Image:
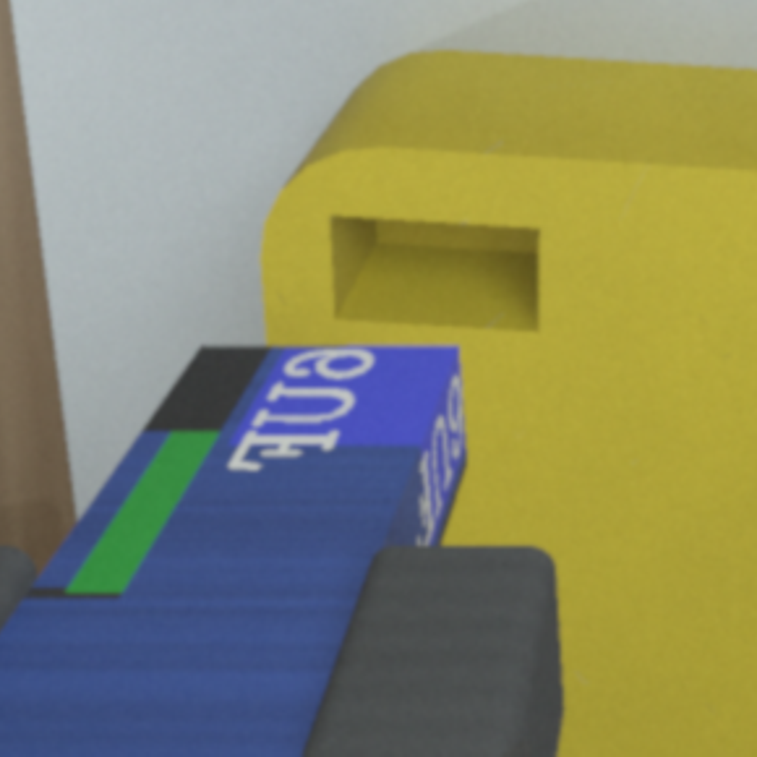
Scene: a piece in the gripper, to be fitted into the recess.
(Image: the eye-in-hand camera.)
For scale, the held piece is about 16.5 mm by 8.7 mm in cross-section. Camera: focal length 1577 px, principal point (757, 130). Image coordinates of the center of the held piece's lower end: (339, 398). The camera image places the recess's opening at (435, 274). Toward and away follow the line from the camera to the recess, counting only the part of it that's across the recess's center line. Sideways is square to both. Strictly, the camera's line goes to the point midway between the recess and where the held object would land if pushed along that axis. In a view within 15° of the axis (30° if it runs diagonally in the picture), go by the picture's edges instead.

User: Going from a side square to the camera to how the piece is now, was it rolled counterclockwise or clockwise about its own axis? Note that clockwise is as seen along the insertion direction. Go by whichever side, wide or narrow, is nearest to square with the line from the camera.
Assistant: Counterclockwise
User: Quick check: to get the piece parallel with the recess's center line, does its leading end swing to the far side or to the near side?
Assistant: Near side
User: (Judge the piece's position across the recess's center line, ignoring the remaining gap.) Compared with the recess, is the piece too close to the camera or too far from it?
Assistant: Too close
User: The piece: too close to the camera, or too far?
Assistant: Too close
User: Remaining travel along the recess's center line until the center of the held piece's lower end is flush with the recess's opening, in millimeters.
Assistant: 31.9 mm
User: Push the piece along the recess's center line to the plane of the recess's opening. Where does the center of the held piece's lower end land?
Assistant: (441, 194)
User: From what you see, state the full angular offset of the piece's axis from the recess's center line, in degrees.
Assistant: 2°
